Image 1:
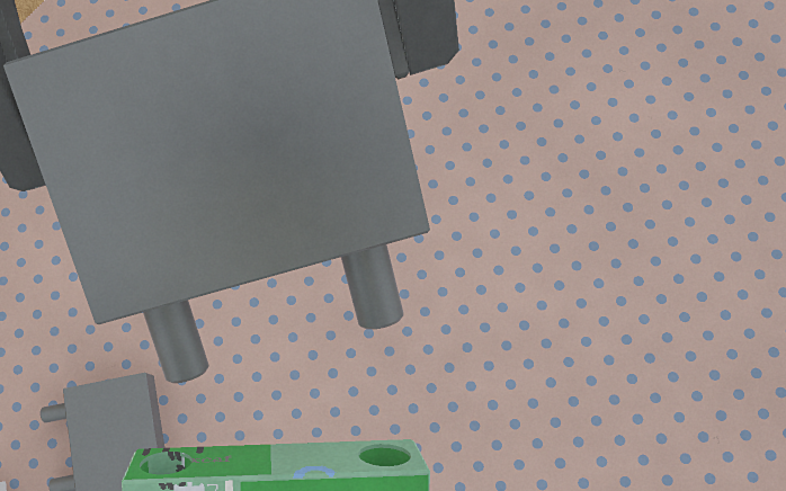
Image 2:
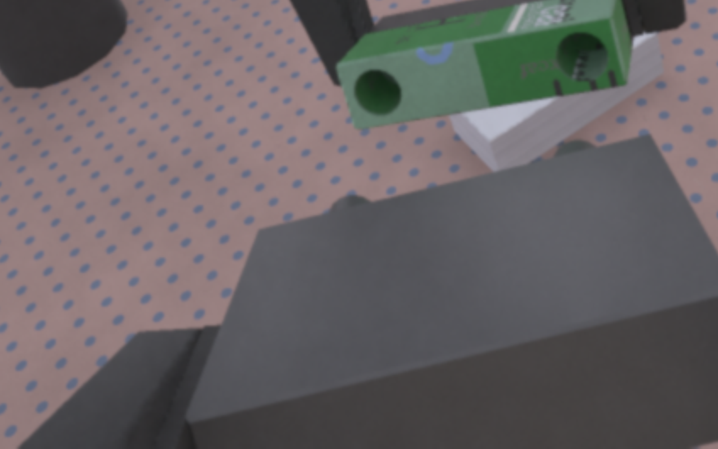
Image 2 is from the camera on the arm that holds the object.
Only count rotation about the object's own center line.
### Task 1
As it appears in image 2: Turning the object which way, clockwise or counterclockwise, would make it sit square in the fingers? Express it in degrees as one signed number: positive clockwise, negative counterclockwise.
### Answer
10.8
